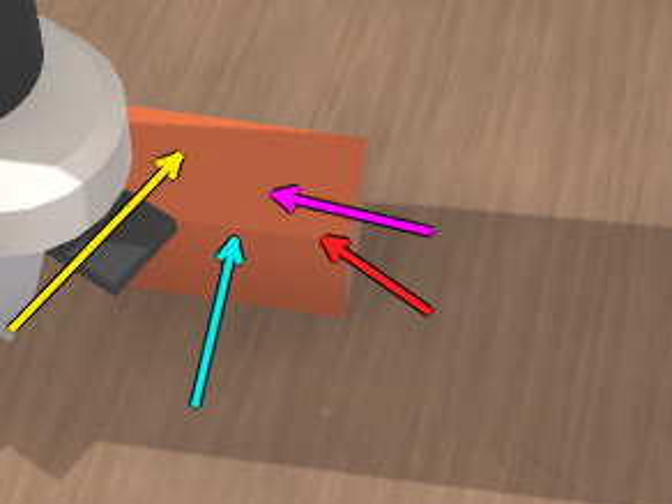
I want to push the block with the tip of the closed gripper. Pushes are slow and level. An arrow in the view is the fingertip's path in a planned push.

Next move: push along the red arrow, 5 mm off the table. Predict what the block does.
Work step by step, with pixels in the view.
The push goes from [428, 311] to [325, 240].
In the view, it goes mostly left.
The center of mass is at [236, 211]. Projected to the push's height, it's at [237, 240].
The push's line passes above the center of mass.
Pushing left, above the center of mass, turns it counterclockwise.
Answer: It slides, and turns counterclockwise by about 10° (seen from above).
